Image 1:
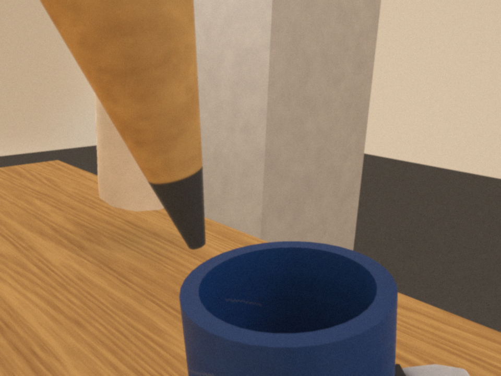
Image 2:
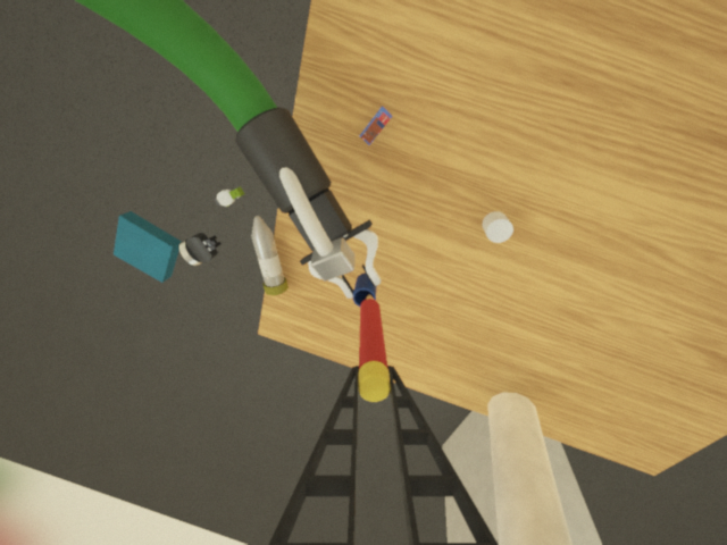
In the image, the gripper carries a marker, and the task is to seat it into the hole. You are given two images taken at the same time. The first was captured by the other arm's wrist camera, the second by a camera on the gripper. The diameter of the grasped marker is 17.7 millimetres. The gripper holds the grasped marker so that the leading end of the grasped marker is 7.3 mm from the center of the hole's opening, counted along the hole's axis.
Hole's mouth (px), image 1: (286, 282)
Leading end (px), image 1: (197, 244)
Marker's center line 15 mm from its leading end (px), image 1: (152, 98)
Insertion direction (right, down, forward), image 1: [0.06, 0.96, 0.28]
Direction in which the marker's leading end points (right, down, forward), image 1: [0.21, 0.89, 0.40]
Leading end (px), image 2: (369, 295)
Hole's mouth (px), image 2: (364, 298)
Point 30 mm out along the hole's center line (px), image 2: (361, 314)
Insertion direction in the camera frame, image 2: [0.08, -0.45, 0.89]
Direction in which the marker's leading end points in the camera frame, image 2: [0.00, -0.28, 0.96]
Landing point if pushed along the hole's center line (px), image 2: (369, 291)
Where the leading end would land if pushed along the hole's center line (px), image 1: (203, 309)

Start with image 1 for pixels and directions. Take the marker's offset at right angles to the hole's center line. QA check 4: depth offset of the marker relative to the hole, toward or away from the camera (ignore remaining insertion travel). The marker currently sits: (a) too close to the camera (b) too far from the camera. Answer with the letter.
a

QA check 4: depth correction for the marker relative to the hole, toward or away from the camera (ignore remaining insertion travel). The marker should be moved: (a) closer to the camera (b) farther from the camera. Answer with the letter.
b

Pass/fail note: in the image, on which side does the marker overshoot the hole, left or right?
Left

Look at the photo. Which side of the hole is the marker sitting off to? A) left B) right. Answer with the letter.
A

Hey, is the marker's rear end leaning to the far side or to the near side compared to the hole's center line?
Near side
